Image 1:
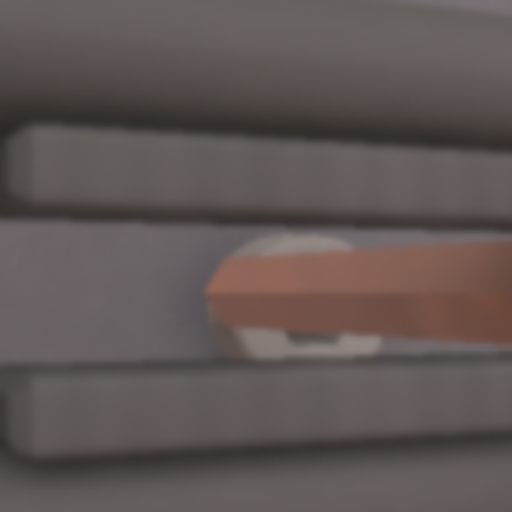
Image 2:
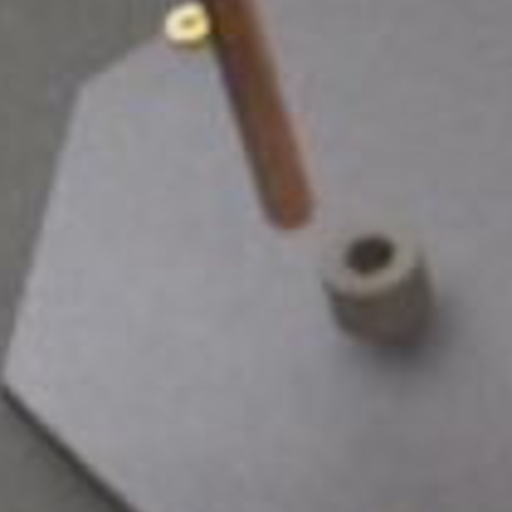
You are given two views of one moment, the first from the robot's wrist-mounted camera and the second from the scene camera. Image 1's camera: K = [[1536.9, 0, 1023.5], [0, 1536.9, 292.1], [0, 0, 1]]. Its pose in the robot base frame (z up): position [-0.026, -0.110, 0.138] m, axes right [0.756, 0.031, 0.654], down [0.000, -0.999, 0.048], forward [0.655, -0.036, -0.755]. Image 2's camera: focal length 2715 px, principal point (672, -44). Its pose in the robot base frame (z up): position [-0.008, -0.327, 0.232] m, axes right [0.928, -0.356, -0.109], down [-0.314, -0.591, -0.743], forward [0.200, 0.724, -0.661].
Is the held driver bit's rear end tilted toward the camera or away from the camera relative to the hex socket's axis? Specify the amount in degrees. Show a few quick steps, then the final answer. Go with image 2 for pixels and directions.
If it were straight, the held driver bit would be seen about 45° from end-on
It's seen about 48° from end-on
Its rear end leans 48 - 45 = 3° away from the camera, so its tip points toward the camera
Answer: Away, 3°
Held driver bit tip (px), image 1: (246, 292)
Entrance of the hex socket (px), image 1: (315, 311)
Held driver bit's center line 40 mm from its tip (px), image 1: (458, 292)
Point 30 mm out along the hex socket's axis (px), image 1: (462, 339)
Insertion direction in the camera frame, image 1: [-0.65, -0.05, 0.76]
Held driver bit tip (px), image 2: (291, 217)
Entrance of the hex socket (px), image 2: (369, 254)
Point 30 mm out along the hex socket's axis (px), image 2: (316, 60)
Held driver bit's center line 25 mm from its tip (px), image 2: (239, 45)
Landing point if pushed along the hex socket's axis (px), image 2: (305, 264)
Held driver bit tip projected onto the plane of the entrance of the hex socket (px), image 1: (218, 287)
